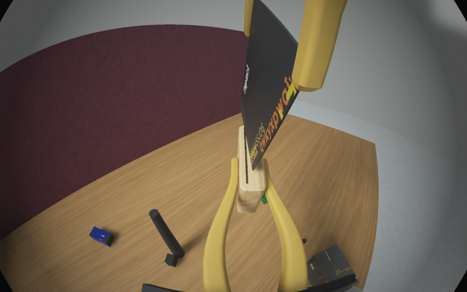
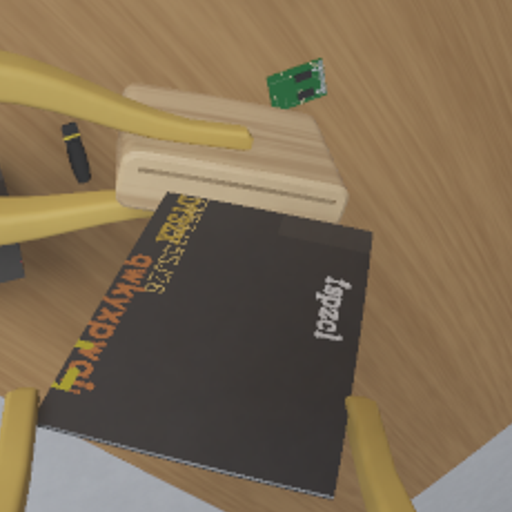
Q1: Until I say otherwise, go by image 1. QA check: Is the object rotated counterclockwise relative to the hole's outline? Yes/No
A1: Yes
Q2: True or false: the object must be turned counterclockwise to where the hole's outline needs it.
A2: False
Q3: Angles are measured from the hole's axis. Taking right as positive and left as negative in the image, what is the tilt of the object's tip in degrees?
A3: -3.8°
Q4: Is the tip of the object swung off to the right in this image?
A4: No.
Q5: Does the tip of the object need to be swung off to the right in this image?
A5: Yes.
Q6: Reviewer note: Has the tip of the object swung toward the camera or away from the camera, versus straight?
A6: The tip has swung 17.9° away from the camera.
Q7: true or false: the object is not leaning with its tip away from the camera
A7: false
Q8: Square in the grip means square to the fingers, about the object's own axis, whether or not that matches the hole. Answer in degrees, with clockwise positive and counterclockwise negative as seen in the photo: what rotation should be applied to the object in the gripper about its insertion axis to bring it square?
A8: +1.8°
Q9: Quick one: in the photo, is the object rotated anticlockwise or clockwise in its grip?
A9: It's rotated anticlockwise in its grip.
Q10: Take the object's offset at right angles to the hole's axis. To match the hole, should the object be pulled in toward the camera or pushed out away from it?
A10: Pulled in
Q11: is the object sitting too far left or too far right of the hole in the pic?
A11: too far left
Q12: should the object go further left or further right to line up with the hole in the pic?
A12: further right
